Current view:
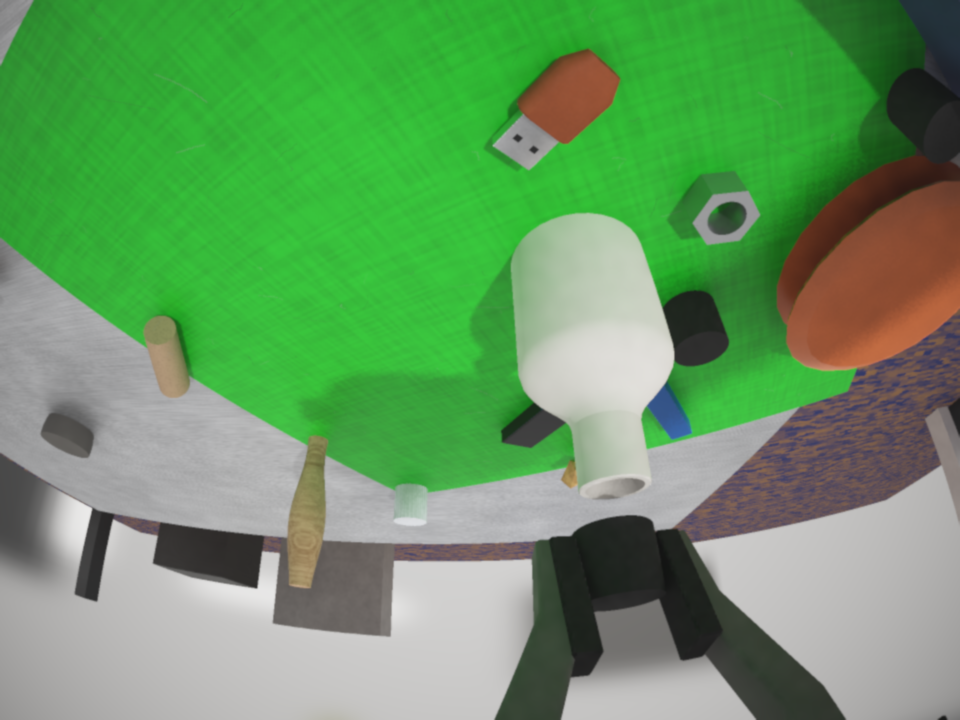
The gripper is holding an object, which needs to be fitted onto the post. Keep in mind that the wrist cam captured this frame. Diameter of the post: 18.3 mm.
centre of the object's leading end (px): (612, 531)
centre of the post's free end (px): (615, 488)
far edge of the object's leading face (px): (614, 543)
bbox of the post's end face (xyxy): [578, 475, 651, 500]
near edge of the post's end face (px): (614, 477)
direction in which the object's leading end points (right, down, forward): [-0.01, -0.73, 0.68]
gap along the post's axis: 8.0 mm
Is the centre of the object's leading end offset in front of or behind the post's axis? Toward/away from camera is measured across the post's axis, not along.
behind
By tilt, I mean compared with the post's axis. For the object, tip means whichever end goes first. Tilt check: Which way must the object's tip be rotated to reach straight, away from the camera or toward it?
The tip must be rotated 7° toward the camera.
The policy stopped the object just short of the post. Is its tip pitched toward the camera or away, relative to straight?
Its tip is pitched away from the camera.
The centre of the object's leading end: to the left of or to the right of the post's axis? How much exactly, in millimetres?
2.1 mm left
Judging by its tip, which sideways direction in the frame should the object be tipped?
Right
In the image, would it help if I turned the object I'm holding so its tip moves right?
Yes
